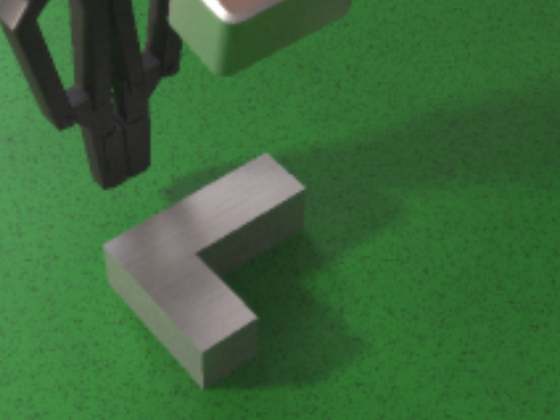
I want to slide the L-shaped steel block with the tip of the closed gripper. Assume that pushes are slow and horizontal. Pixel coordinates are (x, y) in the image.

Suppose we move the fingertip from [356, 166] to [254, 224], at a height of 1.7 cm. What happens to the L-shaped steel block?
It slides along with almost no turn.
